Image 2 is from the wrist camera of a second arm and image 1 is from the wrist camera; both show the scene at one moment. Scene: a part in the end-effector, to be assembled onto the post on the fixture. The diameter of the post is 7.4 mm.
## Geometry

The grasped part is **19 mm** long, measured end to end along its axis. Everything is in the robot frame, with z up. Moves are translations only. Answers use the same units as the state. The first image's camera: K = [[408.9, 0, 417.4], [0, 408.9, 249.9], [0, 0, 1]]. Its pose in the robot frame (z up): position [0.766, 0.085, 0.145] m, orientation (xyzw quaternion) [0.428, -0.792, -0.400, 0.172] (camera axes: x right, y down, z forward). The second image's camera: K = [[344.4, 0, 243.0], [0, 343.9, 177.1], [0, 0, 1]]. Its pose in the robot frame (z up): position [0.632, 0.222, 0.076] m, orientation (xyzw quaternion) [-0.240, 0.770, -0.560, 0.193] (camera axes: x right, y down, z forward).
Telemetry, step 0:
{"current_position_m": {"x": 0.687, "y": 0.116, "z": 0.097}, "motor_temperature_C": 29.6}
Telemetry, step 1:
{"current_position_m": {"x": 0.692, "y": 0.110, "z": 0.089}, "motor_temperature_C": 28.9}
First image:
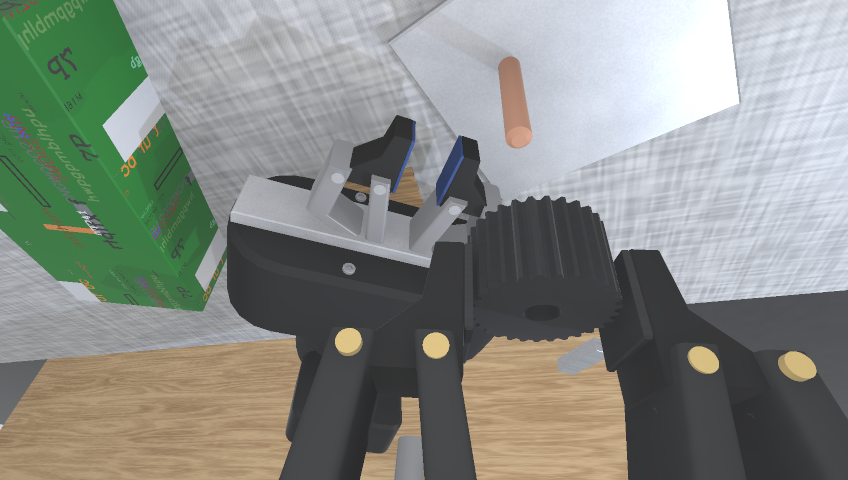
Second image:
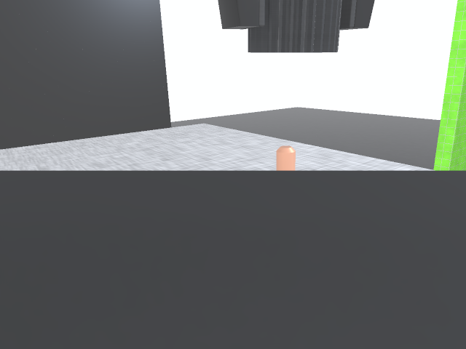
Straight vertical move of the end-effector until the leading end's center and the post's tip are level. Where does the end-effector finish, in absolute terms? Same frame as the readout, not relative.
{"x": 0.692, "y": 0.110, "z": 0.055}
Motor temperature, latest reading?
28.9 C
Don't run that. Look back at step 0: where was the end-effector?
{"x": 0.687, "y": 0.116, "z": 0.097}
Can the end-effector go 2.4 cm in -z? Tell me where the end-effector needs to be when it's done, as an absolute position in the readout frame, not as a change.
{"x": 0.692, "y": 0.110, "z": 0.065}
